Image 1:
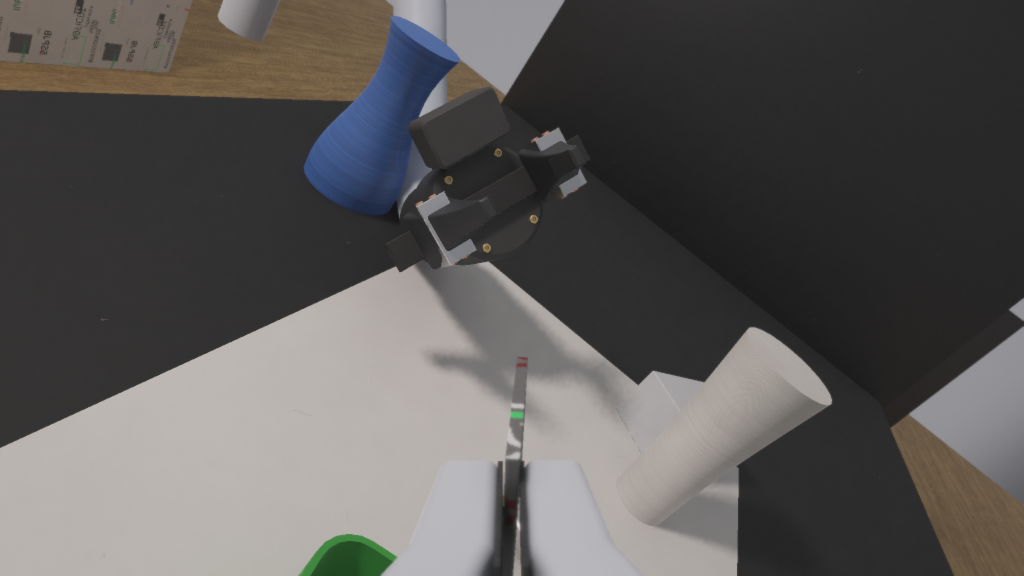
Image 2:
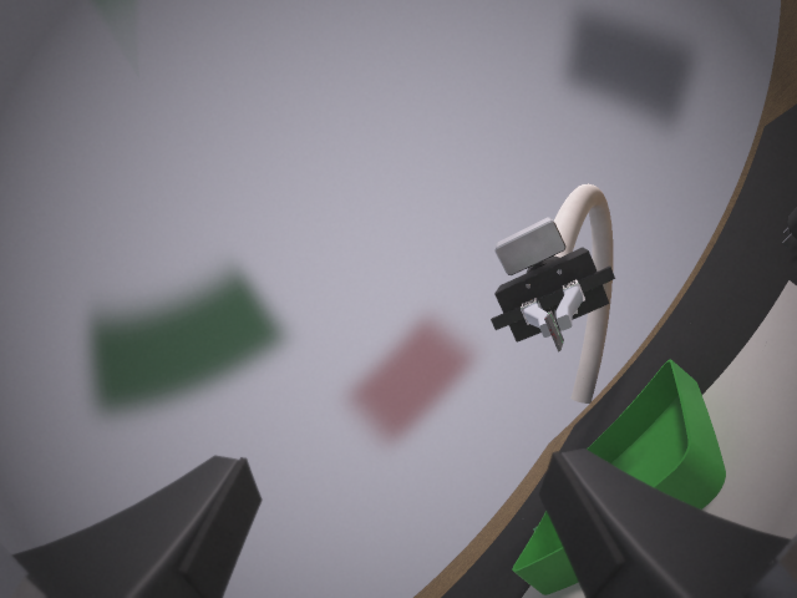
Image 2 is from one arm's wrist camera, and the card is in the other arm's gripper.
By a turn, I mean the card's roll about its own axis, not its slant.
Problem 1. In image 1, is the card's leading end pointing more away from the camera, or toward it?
Away

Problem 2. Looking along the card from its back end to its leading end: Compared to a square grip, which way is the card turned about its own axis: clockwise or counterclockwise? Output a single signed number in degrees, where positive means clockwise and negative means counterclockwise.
3

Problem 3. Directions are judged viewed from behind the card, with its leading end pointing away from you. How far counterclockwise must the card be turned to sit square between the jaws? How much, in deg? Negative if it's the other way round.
3

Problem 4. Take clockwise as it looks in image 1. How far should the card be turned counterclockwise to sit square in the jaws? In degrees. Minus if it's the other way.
3

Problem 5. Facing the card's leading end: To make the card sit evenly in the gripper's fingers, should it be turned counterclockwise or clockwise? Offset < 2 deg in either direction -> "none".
Clockwise
